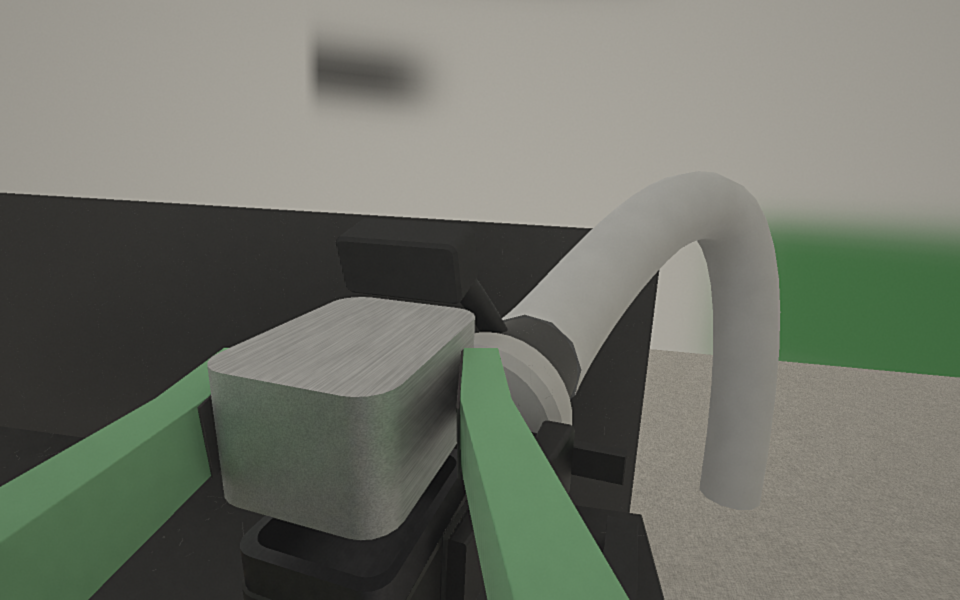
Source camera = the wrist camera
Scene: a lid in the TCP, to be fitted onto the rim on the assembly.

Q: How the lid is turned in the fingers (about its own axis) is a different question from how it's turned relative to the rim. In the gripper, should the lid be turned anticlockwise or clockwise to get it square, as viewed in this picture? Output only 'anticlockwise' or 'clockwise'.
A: anticlockwise

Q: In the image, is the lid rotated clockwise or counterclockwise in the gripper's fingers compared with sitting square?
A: clockwise

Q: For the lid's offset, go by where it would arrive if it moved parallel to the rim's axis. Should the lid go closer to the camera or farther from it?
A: Closer

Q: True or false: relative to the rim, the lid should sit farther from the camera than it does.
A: False

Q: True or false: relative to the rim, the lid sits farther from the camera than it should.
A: True
